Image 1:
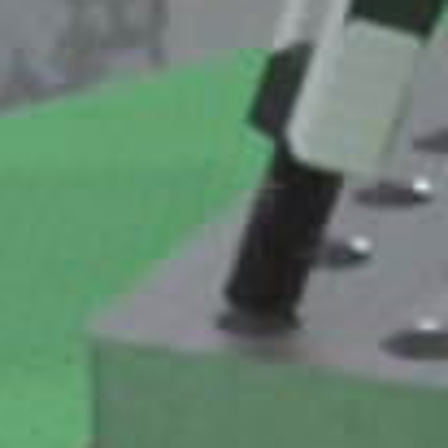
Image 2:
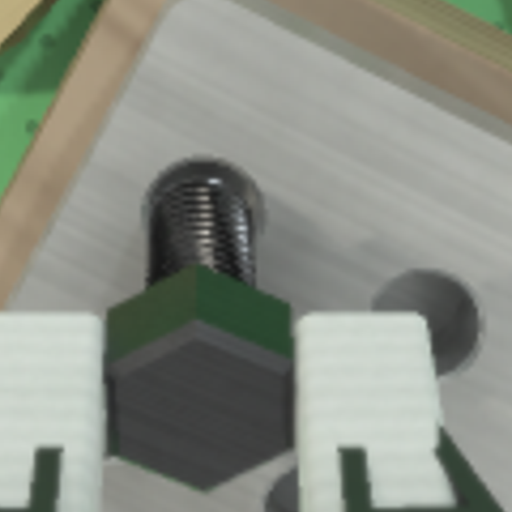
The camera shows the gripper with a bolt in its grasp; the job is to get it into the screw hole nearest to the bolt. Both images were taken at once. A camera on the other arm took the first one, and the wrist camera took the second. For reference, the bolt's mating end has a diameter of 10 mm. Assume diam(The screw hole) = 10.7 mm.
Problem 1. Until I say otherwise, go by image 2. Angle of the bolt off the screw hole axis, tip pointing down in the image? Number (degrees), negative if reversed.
-19
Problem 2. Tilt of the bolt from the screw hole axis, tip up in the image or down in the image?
up
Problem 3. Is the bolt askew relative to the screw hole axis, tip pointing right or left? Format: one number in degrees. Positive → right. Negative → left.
0
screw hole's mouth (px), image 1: [259, 318]
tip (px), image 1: [258, 307]
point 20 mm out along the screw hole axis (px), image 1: [257, 163]
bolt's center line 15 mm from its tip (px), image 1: [297, 194]
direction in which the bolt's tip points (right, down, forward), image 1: [-0.26, 0.87, 0.41]
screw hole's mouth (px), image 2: [203, 217]
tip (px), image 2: [200, 219]
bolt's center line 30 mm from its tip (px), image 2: [200, 404]
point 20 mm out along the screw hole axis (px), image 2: [203, 264]
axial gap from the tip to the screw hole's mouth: 1.6 mm
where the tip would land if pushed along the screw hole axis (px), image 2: [200, 216]
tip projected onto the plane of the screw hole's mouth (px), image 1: [258, 319]
